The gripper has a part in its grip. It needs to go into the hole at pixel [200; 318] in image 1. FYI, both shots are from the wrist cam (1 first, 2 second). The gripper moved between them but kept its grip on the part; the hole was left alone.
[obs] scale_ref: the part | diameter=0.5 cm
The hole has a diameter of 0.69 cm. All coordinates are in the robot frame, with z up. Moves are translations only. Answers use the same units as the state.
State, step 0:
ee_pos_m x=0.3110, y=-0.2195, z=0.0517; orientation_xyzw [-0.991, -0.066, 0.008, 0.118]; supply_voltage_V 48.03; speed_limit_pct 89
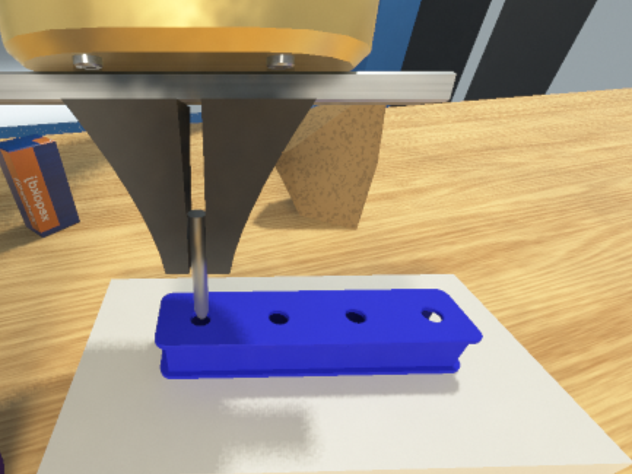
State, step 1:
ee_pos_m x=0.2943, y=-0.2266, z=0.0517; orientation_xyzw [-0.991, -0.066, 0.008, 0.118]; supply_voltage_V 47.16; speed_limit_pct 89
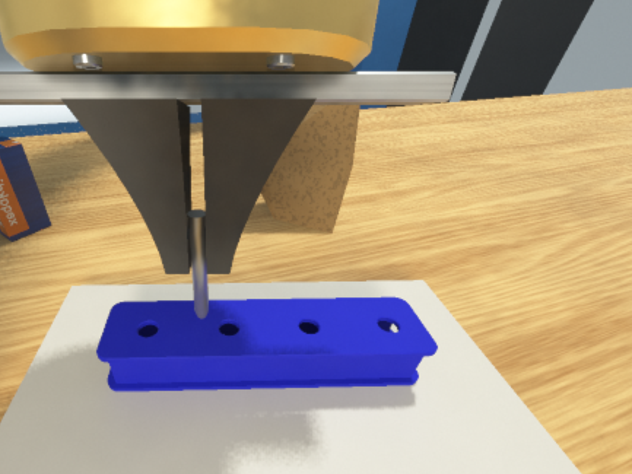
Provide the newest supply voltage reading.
47.16 V
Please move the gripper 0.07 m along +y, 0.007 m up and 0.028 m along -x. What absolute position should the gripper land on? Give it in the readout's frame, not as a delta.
x=0.2663, y=-0.1566, z=0.0587
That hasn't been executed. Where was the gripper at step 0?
x=0.3110, y=-0.2195, z=0.0517
